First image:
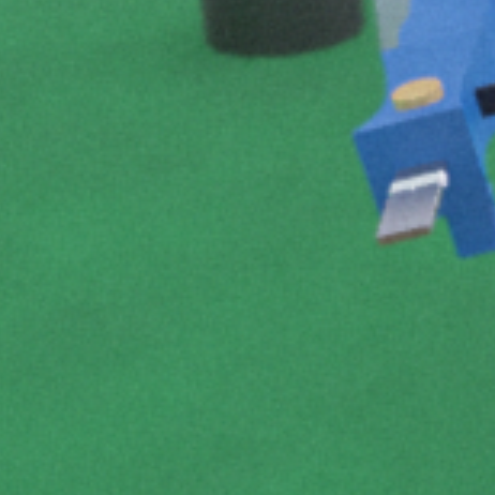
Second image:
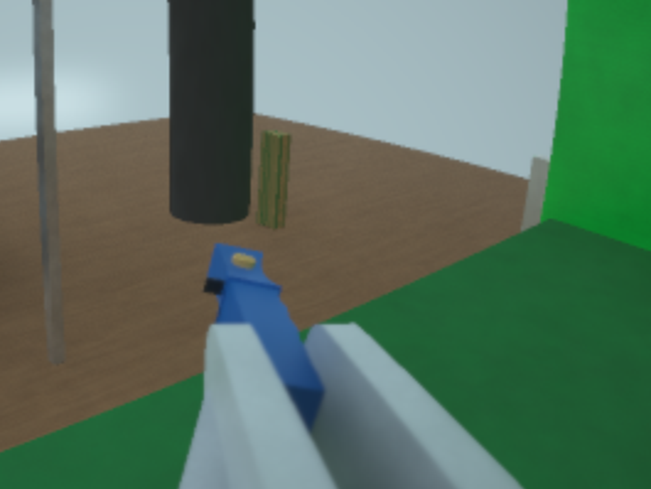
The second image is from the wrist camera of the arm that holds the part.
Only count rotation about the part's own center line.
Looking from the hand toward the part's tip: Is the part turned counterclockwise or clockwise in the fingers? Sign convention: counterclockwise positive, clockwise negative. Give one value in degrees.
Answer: -11.8
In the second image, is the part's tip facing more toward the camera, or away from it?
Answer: away
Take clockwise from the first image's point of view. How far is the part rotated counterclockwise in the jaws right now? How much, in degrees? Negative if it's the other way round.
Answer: 11.8
